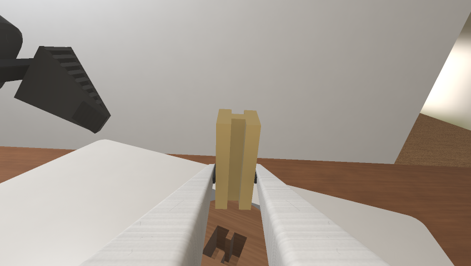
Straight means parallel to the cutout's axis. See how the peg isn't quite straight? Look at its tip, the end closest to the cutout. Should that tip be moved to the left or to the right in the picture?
Left
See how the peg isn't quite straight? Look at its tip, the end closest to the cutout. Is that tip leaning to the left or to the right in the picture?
Right
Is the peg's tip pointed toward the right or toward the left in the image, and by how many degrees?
Toward the right, 1.5°
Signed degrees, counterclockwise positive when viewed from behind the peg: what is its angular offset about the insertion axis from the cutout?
+22.4
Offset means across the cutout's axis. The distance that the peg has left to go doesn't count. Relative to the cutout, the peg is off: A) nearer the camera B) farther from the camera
B
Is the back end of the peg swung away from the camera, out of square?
No
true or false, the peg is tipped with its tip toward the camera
false
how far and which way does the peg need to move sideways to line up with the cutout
2 mm left
